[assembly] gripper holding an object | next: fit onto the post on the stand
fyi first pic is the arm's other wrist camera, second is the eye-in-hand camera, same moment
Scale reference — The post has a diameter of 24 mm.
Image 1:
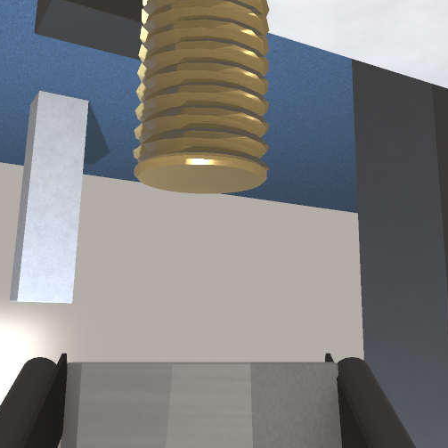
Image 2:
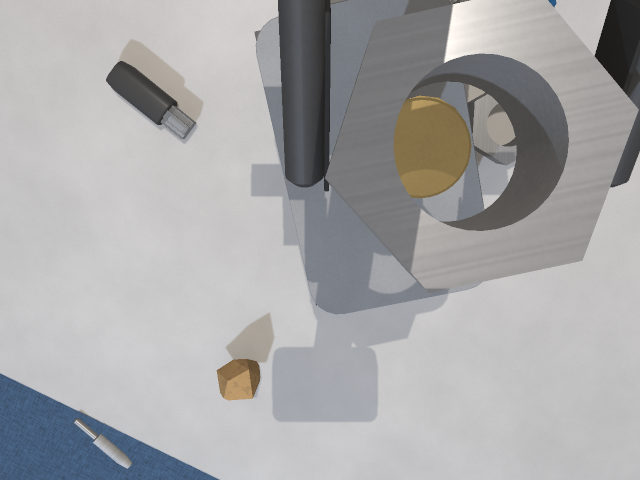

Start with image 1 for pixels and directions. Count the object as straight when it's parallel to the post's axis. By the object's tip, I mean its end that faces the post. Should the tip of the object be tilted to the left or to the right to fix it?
The tip should be tilted to the right.
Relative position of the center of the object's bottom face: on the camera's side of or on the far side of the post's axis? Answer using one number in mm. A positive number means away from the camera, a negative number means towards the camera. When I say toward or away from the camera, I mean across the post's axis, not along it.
-0.2
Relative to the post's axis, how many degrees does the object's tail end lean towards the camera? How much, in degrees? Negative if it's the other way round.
5
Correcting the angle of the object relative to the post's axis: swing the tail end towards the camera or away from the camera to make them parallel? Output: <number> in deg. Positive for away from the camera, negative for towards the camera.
5
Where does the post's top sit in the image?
[200, 180]
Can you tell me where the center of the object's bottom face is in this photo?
[195, 362]
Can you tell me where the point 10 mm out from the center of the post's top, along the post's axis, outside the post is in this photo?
[198, 237]
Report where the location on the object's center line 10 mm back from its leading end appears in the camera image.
[195, 430]
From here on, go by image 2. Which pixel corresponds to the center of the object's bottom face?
[447, 152]
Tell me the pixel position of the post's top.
[421, 148]
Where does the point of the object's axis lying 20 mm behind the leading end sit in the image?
[480, 143]
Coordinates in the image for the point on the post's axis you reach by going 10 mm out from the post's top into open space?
[428, 149]
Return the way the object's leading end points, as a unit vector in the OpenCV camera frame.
[0.00, -0.10, 1.00]
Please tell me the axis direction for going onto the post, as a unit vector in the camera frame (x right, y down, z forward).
[0.03, -0.19, 0.98]
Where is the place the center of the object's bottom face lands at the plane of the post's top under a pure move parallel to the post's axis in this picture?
[421, 148]
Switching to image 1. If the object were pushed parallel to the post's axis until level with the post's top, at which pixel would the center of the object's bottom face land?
[200, 180]
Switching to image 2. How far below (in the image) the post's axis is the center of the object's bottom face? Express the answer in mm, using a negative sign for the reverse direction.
-0.2
